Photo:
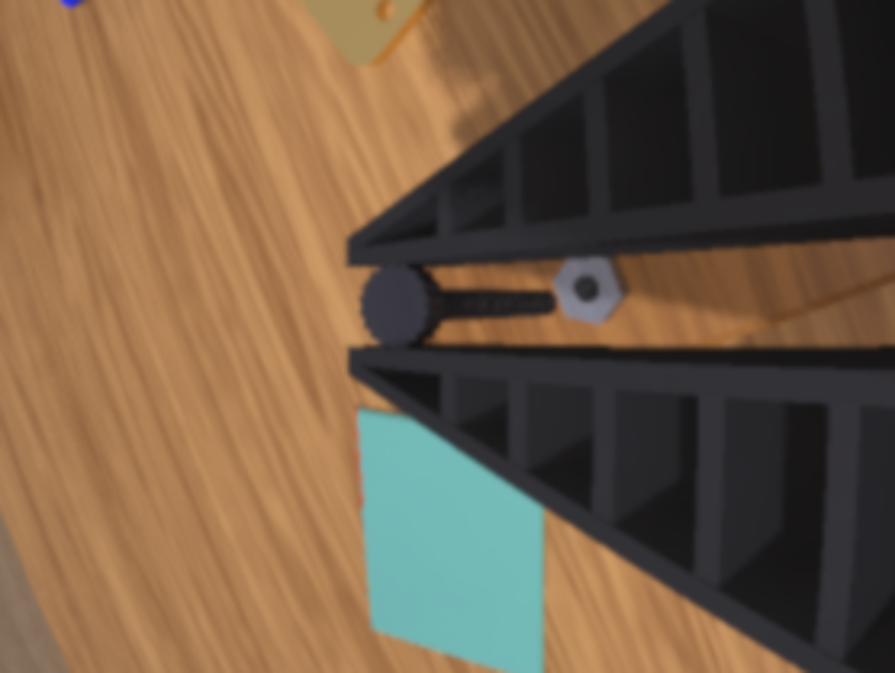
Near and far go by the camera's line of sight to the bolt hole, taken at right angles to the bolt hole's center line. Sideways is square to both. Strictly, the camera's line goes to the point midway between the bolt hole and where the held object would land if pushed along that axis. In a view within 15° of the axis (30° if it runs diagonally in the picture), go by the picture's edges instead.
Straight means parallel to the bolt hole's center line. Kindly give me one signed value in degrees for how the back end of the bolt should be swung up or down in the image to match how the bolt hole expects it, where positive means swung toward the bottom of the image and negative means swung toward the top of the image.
+9°
